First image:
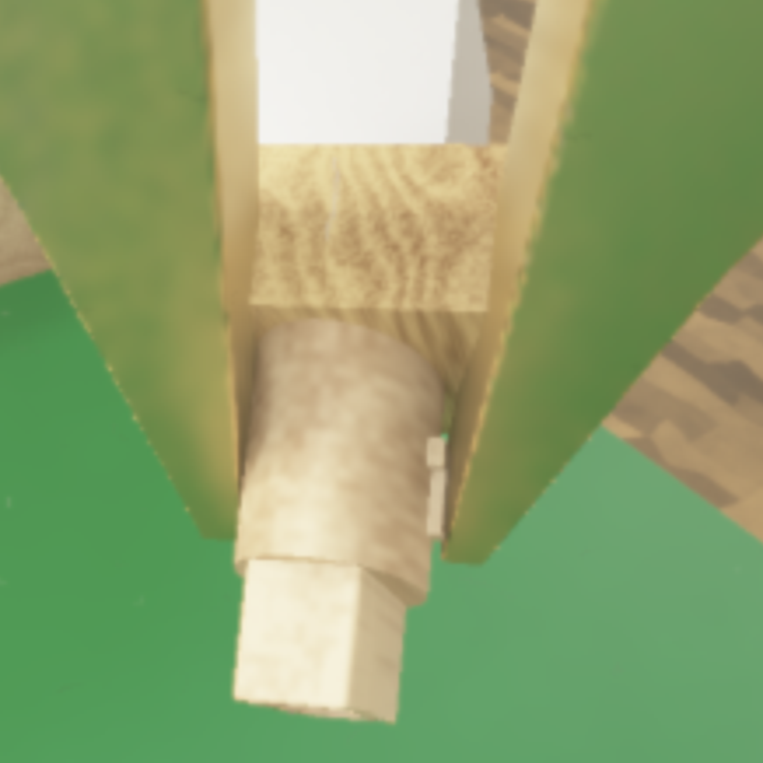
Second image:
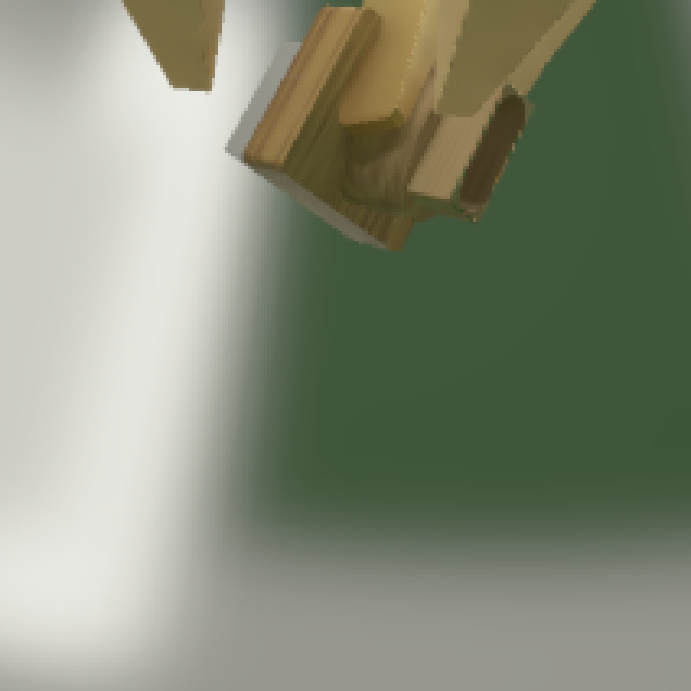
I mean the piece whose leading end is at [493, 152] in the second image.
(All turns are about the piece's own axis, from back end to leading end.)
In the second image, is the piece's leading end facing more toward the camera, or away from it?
toward

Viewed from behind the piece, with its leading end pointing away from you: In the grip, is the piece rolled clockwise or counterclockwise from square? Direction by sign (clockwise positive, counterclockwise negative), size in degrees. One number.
12

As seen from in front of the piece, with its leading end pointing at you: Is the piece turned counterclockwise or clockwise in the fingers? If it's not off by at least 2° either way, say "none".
counterclockwise
